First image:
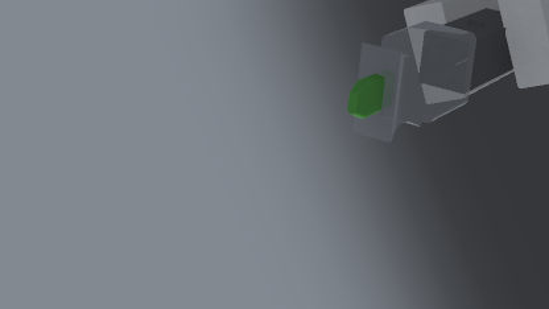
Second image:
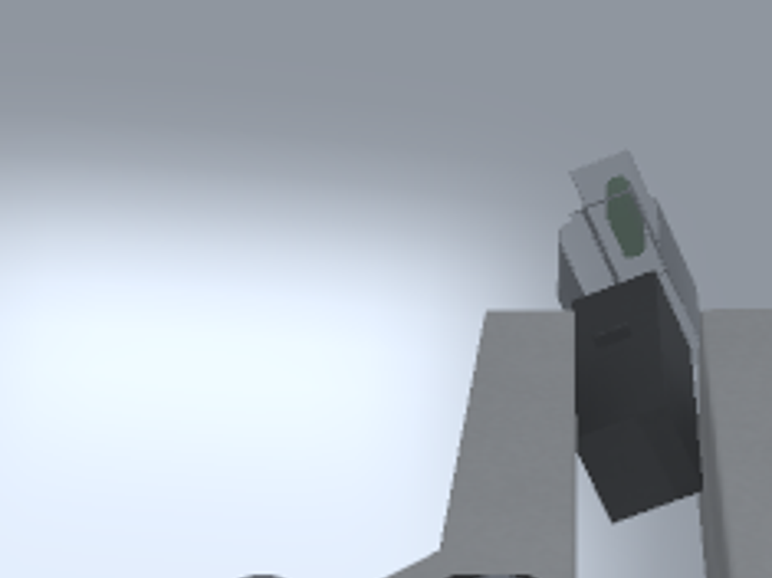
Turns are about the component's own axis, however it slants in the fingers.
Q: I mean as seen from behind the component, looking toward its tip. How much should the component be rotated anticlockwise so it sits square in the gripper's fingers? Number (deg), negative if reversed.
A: -23
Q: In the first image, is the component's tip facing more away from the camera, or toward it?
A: Toward
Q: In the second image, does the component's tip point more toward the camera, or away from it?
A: Away
